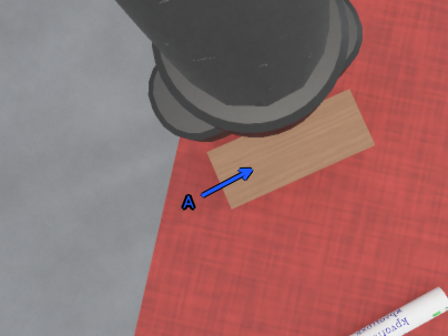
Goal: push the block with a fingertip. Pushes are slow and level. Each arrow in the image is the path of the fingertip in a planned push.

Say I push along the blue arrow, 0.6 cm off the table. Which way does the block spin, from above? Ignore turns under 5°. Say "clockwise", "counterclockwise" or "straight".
straight
